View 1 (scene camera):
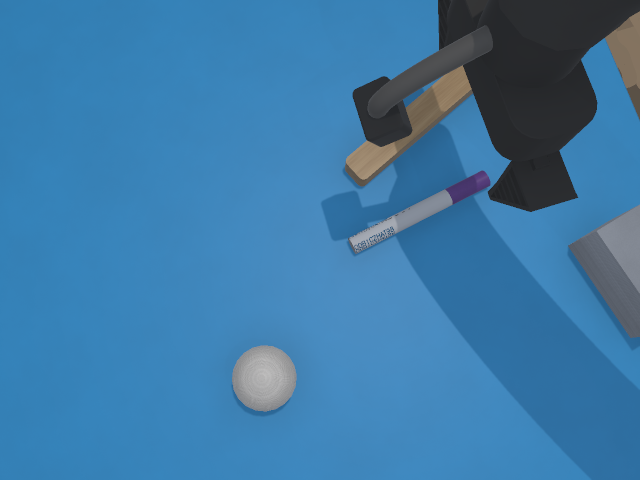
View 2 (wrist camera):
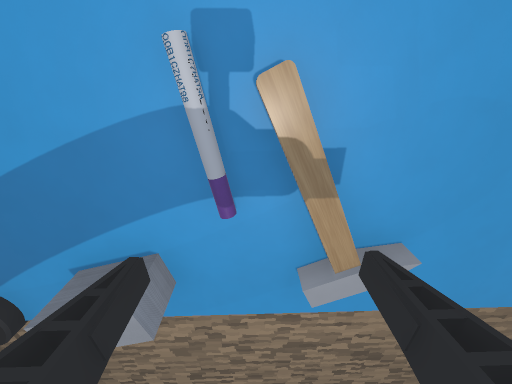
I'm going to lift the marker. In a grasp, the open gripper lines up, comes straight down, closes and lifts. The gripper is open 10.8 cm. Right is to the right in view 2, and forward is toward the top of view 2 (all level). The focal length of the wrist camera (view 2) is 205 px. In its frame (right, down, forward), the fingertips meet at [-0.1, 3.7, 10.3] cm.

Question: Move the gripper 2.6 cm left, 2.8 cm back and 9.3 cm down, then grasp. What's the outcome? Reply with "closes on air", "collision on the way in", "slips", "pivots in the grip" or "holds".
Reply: holds
